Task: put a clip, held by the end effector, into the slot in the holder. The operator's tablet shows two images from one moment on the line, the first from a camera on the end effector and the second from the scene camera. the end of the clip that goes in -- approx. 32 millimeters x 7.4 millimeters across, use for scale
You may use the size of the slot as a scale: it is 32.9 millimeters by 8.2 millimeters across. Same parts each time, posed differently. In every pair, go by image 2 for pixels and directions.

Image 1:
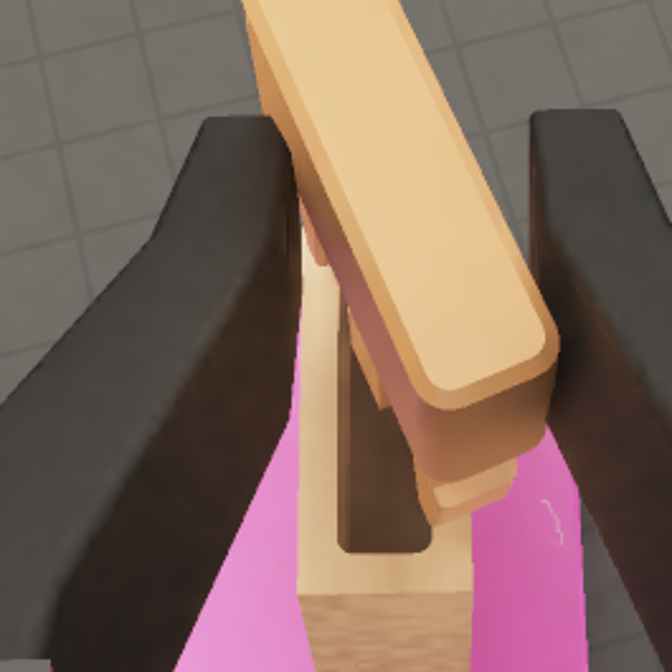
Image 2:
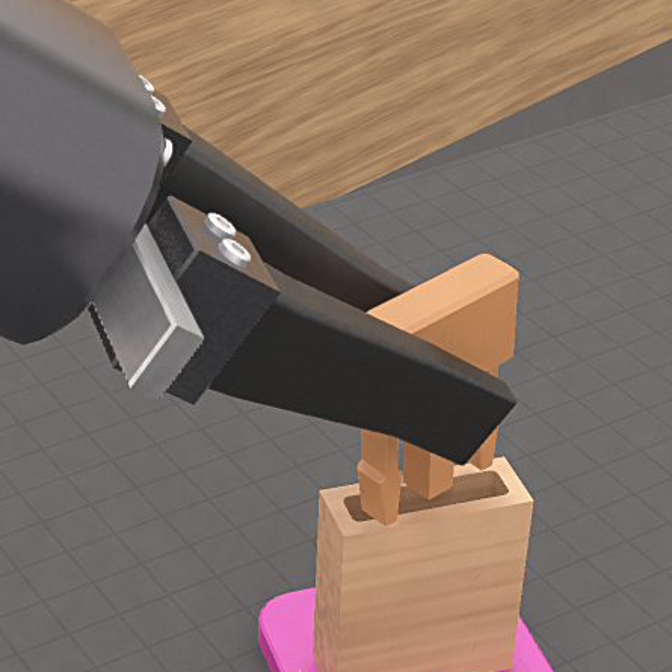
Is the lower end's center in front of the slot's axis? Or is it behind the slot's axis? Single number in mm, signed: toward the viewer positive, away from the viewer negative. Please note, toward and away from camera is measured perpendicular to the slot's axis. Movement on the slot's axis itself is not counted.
2
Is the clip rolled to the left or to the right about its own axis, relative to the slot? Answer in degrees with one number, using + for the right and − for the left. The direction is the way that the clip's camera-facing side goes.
22
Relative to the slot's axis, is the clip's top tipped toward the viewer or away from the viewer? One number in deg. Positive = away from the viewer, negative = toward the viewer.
-1
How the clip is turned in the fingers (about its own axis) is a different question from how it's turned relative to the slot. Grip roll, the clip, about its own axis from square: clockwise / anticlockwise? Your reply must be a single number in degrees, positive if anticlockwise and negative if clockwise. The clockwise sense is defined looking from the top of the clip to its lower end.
22
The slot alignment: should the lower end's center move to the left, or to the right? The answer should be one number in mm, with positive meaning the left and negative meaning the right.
0
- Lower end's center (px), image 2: (427, 486)
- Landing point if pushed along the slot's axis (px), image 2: (426, 502)
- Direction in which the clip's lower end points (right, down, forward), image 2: [0.05, 0.76, 0.65]

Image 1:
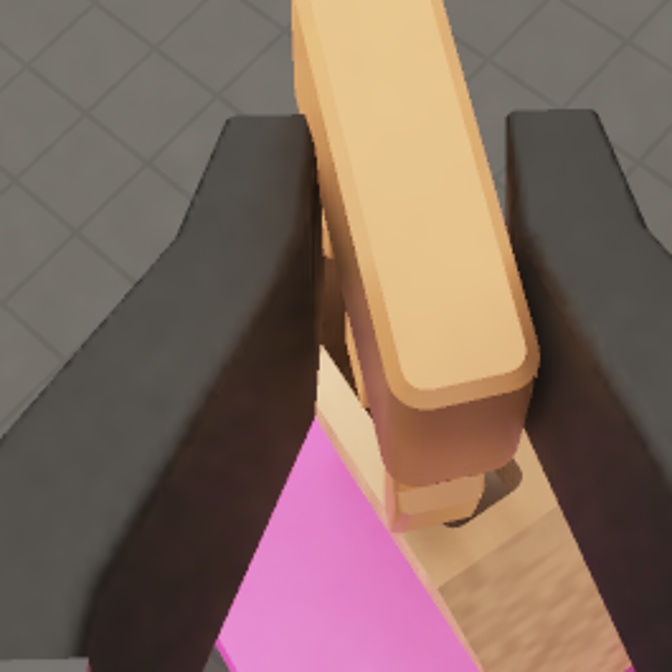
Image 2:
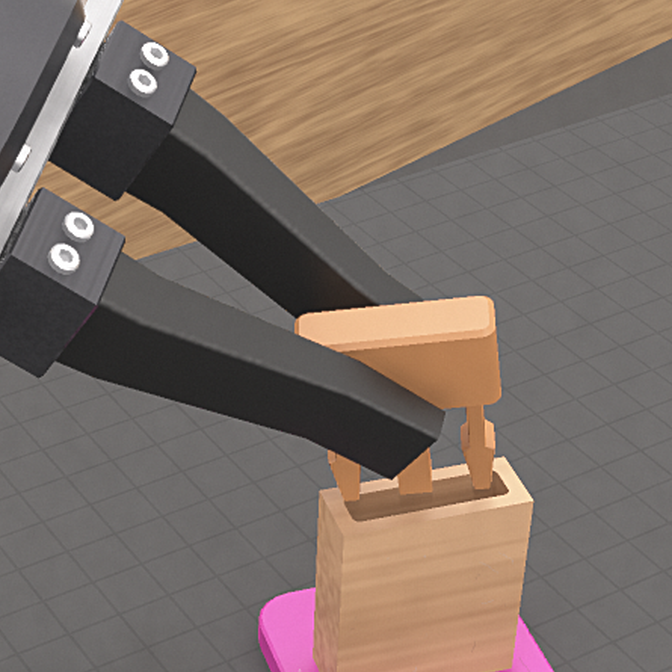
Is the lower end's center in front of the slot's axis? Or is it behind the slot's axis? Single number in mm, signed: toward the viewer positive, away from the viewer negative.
1
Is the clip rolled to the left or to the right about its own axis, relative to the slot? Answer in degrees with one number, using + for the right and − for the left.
-19
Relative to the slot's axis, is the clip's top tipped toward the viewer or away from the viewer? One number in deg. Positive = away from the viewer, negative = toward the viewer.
-13
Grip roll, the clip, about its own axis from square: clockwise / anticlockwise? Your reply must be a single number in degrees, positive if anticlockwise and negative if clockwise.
13
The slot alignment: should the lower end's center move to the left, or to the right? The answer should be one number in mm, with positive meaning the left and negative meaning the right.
-2
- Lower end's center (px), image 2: (416, 480)
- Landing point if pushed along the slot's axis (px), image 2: (414, 497)
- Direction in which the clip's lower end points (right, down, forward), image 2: [0.17, 0.62, 0.77]
